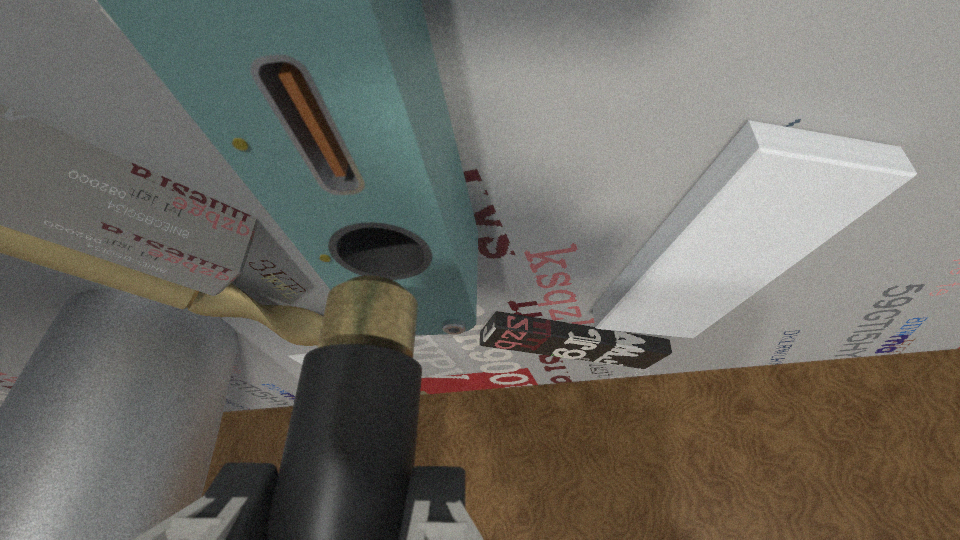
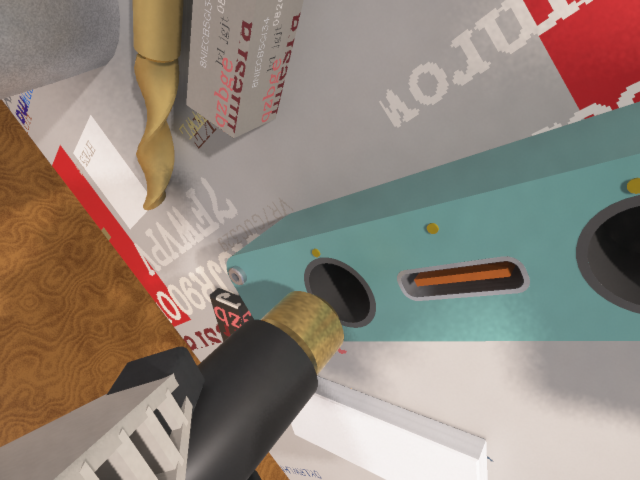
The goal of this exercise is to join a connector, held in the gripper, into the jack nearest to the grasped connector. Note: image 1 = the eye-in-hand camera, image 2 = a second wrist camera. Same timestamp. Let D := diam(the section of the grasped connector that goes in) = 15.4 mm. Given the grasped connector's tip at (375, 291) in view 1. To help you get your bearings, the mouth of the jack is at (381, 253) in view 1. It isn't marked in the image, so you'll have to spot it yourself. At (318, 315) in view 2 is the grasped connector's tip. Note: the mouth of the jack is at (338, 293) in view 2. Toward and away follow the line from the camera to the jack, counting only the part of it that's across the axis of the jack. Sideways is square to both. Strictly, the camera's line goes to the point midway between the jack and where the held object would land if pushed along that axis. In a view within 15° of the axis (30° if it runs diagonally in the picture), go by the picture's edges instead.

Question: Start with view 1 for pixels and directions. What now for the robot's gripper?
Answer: It's lined up and straight, so push it straight in.

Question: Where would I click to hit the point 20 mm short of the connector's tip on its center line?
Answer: (358, 404)

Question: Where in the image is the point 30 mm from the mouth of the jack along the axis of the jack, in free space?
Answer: (357, 417)

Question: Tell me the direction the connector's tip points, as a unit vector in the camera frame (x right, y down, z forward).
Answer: [0.02, -0.85, 0.53]

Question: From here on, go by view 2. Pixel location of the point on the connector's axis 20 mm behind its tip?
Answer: (256, 381)

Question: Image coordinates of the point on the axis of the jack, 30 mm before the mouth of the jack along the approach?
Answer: (249, 390)

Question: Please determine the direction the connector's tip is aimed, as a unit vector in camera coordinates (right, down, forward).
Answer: [0.56, -0.49, 0.67]

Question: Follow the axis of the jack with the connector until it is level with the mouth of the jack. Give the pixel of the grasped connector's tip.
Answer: (338, 293)

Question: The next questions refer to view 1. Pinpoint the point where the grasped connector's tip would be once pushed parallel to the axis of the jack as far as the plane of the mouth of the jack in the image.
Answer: (380, 253)
